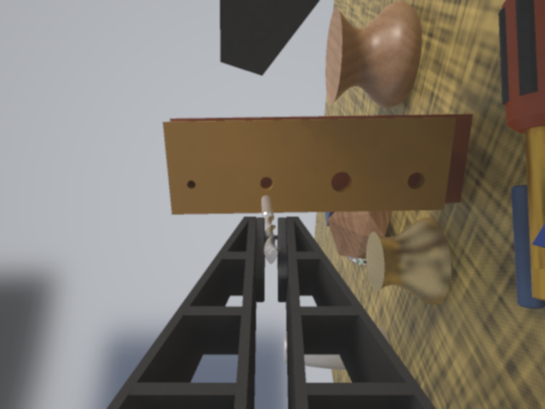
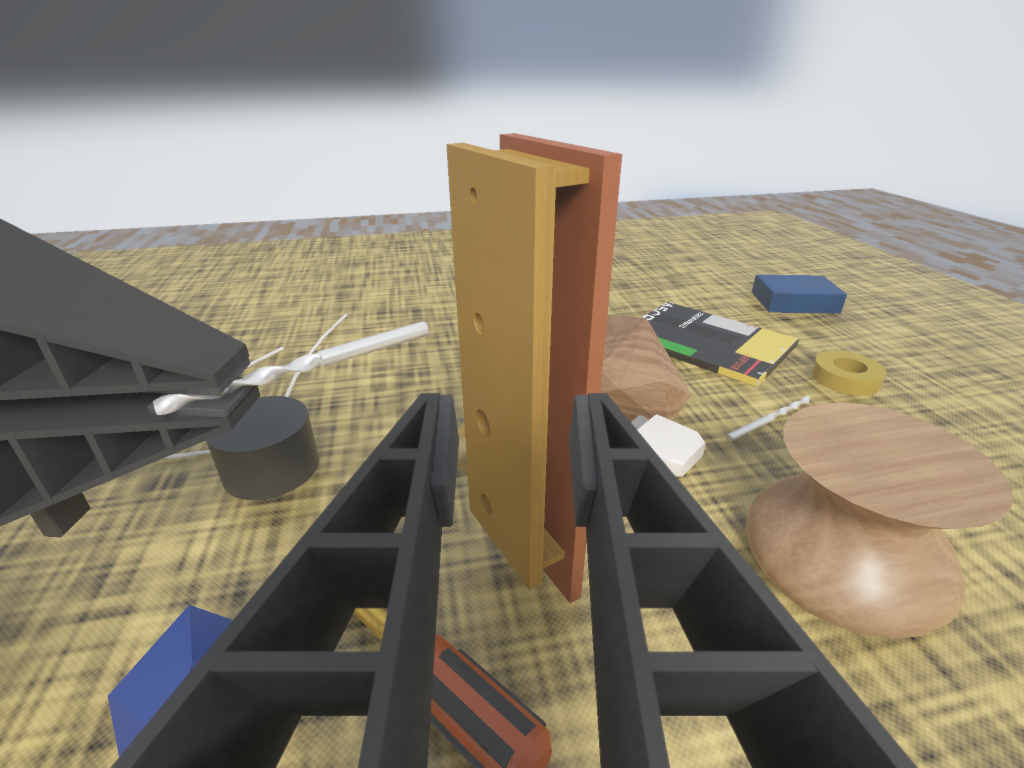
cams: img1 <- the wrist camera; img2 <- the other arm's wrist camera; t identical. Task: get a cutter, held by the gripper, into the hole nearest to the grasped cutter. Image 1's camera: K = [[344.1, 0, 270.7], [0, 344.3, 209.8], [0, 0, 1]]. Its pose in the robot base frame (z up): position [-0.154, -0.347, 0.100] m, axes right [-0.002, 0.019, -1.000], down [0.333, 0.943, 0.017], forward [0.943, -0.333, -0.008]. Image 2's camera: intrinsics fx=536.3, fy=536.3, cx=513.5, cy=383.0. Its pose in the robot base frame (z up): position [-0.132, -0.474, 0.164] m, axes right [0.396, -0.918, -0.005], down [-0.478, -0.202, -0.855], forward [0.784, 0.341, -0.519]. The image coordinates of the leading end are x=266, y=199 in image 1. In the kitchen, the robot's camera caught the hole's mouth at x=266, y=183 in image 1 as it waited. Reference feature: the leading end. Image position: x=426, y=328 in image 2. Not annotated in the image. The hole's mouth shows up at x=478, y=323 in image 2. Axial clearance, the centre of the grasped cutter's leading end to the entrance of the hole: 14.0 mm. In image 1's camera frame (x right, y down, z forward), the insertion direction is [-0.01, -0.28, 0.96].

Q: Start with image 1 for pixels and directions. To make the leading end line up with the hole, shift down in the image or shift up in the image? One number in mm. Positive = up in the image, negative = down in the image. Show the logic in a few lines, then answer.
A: Leading end at x=266, y=199, hole at x=266, y=183
Gap along the axis ≈ 14.0 mm
Pushed straight in, it lands at x=266, y=192
Its miss has a component of 9.0 px down in the image
Scale that way ≈ 2.13 px/mm
Offset = 9.0 / 2.13 = 4.2 mm
So: 4.2

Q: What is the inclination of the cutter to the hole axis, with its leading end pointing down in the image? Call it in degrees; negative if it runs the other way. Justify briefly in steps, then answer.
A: Leading end at x=266, y=199
50 mm back along its center line: x=270, y=236
If it were straight, that would be at x=265, y=243
The difference has a component of 7.3 px up in the image
At about 3.31 px/mm, that's 7.3 / 3.31 = 2.2 mm
Its back end leans asin(2.2 / 50) = 3° that way, so its leading end points down in the image
So: 3

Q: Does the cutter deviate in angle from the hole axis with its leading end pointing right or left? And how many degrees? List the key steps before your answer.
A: Leading end at x=266, y=199
50 mm back along its center line: x=270, y=236
If it were straight, that would be at x=265, y=243
The difference has a component of 4.9 px right
At about 3.54 px/mm, that's 4.9 / 3.54 = 1.4 mm
Its back end leans asin(1.4 / 50) = 2° that way, so its leading end points left
So: 2° left
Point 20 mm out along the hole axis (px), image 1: x=266, y=193
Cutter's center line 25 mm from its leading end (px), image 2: x=336, y=354
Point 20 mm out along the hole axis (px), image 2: x=411, y=340
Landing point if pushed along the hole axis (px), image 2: x=471, y=317
